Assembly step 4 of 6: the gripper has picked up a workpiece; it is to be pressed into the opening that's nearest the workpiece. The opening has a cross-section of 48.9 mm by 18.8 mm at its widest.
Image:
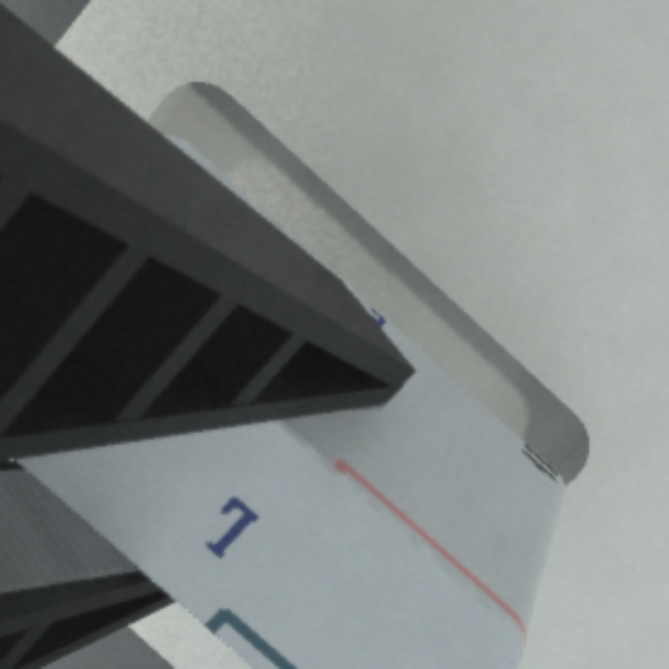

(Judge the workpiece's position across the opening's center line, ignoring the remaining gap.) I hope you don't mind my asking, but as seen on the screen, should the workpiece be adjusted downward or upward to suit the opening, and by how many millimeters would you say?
Upward, 2 mm
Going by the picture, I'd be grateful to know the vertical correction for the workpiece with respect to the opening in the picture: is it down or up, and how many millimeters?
Up, 2 mm
